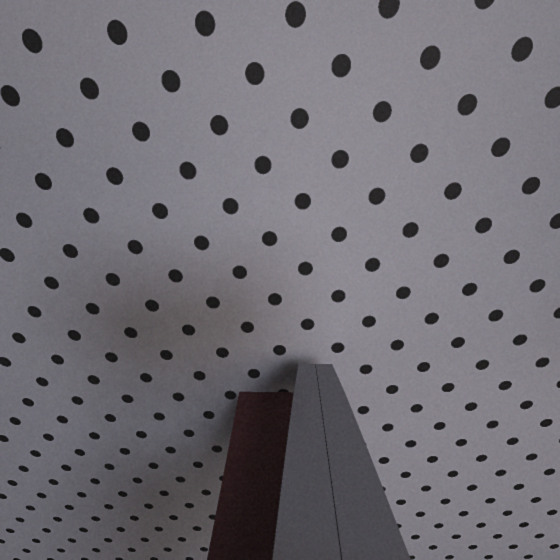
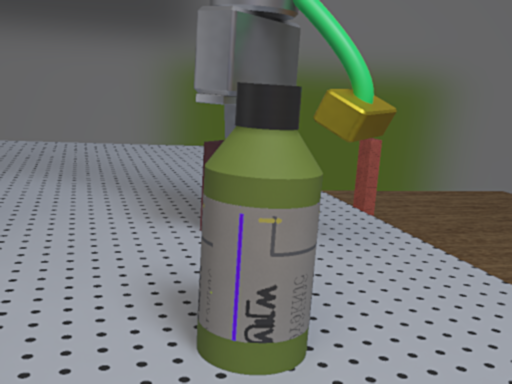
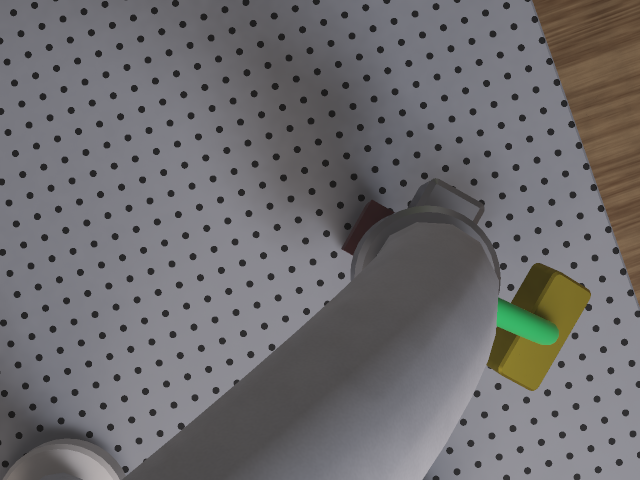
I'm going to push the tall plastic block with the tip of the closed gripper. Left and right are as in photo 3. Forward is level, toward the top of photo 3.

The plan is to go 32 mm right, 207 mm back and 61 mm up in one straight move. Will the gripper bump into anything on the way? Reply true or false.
true
